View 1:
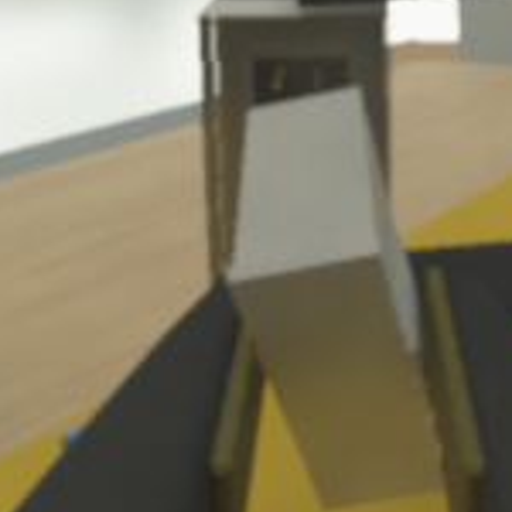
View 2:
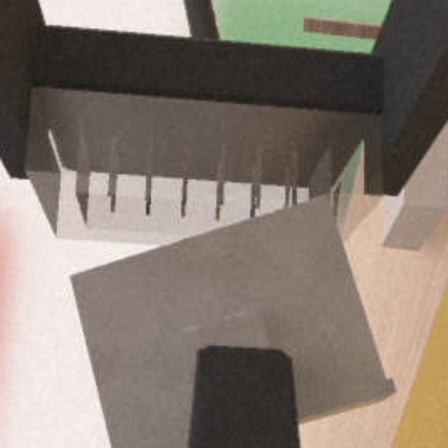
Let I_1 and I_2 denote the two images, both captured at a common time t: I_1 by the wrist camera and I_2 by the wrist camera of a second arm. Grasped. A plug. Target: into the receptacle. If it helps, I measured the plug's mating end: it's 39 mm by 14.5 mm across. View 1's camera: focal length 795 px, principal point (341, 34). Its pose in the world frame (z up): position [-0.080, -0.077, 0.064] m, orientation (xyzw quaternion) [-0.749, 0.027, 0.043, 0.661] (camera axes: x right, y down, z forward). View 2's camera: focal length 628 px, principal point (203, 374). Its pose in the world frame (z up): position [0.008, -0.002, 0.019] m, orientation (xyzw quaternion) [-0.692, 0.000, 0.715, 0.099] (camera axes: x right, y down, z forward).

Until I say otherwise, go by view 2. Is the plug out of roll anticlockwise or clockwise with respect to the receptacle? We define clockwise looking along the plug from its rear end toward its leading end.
Anticlockwise

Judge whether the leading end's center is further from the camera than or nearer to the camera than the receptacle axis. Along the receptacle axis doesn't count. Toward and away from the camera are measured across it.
Nearer

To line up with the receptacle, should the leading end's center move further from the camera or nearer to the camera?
Further

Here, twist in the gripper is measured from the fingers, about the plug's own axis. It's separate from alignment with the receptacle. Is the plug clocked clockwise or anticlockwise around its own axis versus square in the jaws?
Anticlockwise

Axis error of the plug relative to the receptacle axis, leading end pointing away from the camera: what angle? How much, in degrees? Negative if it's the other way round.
+2

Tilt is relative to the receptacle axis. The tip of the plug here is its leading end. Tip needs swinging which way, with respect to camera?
Toward the camera.

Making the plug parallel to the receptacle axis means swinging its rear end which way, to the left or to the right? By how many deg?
Left, 17 degrees

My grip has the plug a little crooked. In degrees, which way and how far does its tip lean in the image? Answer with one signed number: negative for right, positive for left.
17°
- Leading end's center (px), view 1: (337, 208)
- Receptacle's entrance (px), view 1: (297, 186)
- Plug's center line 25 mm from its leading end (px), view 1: (346, 361)
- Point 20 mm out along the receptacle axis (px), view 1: (288, 251)
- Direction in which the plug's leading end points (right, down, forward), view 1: [-0.04, -0.50, 0.86]
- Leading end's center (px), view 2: (202, 250)
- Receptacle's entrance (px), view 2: (201, 220)
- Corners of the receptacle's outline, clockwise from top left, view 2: (75, 192), (330, 210), (307, 243), (86, 228)
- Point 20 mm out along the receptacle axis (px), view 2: (195, 337)
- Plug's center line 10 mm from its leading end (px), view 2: (219, 311)
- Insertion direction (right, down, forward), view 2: [0.04, -0.99, 0.14]
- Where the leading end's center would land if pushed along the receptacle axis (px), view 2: (204, 205)
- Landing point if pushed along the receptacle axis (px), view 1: (338, 186)
